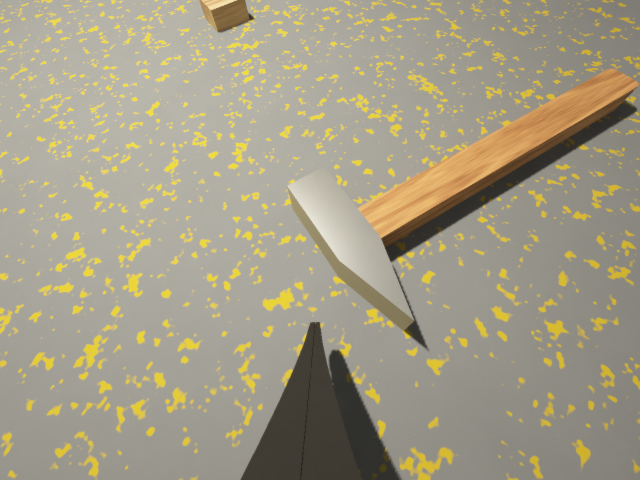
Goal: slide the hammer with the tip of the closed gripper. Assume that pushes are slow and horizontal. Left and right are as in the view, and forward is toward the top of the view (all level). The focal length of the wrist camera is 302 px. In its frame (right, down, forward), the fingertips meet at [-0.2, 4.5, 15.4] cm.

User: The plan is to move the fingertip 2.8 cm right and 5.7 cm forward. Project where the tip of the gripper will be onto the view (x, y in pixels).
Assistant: [363, 229]

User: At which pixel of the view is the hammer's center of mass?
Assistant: [365, 224]

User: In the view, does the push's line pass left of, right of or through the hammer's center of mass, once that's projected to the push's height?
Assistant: Through it

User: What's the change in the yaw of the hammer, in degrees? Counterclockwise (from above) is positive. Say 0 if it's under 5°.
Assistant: 0

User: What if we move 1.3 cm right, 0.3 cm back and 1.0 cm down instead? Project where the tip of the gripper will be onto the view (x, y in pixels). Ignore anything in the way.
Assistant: [340, 338]

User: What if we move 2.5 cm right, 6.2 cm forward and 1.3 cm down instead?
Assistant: [357, 232]

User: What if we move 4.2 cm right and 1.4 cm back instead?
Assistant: [403, 358]

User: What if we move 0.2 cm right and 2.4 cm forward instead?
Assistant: [319, 283]

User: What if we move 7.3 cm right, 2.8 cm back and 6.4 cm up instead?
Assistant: [571, 388]

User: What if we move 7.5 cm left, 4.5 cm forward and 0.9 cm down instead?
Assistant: [196, 258]

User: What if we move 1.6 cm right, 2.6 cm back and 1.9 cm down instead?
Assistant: [348, 385]

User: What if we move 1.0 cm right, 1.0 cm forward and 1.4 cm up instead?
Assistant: [334, 302]
